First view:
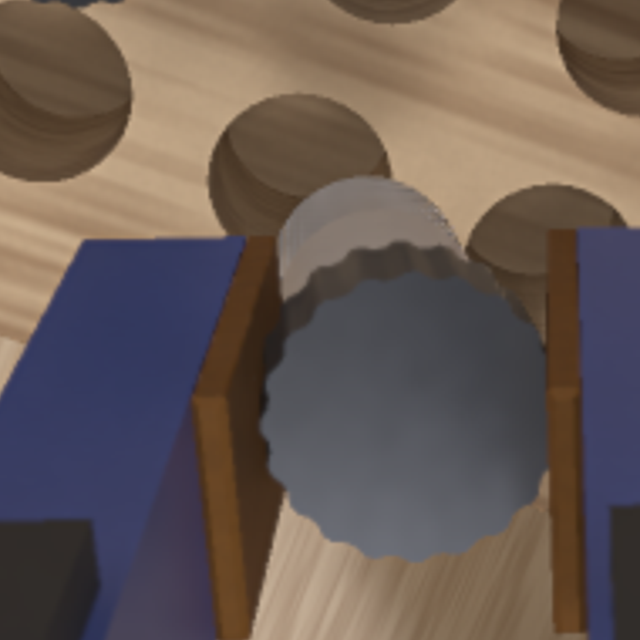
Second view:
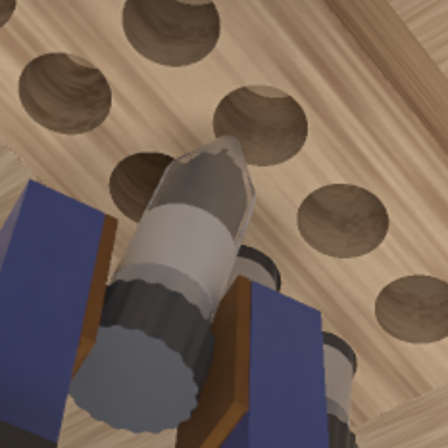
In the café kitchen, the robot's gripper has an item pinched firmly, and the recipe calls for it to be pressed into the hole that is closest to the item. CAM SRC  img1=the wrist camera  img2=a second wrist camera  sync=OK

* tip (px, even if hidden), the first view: (356, 233)
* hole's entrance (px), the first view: (300, 183)
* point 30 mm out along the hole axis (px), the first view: (285, 298)
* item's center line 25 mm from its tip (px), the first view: (380, 310)
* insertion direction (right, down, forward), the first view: [-0.09, -0.35, 0.93]
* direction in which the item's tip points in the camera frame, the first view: [-0.17, -0.27, 0.95]
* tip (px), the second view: (229, 144)
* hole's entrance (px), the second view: (260, 126)
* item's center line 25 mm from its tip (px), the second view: (185, 246)
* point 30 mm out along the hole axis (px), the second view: (237, 238)
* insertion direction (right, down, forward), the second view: [0.11, -0.50, 0.86]
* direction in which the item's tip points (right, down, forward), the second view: [0.22, -0.52, 0.83]
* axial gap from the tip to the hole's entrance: 11 mm
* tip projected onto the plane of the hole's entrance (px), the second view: (238, 107)
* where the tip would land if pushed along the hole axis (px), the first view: (358, 194)
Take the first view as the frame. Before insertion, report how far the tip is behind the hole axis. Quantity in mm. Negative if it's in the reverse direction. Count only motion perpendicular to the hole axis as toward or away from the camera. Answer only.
0
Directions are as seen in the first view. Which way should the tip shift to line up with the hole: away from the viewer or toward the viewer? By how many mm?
0 mm
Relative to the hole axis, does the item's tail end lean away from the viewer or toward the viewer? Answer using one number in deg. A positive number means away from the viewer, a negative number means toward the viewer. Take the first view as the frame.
-5.3
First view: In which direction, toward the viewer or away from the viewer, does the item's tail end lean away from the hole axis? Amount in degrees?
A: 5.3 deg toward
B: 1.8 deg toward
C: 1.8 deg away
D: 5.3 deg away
A
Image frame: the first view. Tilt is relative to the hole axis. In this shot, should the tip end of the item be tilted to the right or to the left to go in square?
It should be tilted to the right.
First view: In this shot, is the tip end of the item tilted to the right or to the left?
It's tilted to the left.
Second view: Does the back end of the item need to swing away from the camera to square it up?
No
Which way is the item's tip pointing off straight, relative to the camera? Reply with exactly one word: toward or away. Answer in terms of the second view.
toward
